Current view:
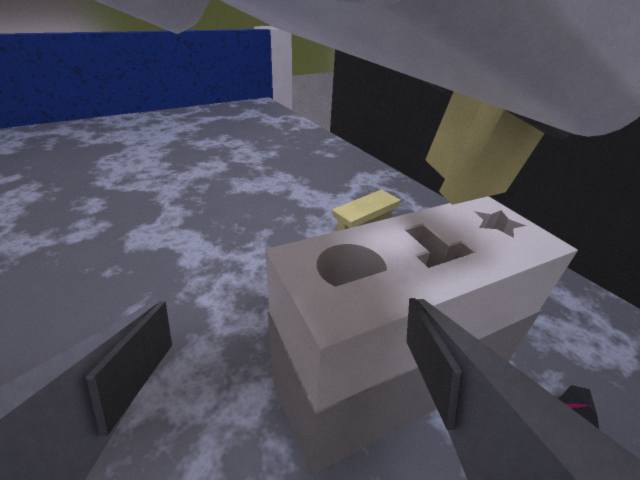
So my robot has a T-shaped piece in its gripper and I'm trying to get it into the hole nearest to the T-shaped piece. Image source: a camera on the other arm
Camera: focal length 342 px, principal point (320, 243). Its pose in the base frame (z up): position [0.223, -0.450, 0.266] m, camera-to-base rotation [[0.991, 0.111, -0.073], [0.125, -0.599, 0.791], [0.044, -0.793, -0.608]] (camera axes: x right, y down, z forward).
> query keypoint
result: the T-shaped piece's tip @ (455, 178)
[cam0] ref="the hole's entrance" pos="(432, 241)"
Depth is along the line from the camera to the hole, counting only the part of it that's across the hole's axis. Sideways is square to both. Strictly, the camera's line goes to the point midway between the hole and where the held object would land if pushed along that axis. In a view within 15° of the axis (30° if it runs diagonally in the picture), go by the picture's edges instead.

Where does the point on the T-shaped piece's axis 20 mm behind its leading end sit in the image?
(473, 144)

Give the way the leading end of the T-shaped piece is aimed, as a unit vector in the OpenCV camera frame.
[-0.13, 0.68, 0.72]

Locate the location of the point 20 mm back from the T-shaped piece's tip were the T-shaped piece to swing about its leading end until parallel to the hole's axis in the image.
(467, 141)

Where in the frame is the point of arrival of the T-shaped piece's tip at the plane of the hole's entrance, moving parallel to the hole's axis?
(433, 249)

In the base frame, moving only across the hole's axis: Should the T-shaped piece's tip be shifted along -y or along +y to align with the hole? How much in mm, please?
8.0 mm +y

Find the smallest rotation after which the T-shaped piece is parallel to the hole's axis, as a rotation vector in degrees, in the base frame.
[-9, -6, 0]

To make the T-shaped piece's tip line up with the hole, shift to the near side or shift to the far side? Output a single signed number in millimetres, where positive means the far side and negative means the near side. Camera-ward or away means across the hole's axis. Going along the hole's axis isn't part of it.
7.8

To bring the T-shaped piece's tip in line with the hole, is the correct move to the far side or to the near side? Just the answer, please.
far side

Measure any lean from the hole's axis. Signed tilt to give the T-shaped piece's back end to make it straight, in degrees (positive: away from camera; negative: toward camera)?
+6°

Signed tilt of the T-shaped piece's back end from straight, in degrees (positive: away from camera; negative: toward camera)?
-6°

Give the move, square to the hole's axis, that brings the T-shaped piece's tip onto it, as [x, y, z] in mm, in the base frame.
[0.4, 8.0, 0.0]

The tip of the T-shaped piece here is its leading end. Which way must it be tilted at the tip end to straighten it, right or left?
right

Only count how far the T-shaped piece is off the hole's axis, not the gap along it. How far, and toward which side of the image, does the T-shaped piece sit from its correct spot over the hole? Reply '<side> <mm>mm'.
right 2.0mm

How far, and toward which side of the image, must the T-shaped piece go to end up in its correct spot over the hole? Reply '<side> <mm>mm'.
left 2.0mm
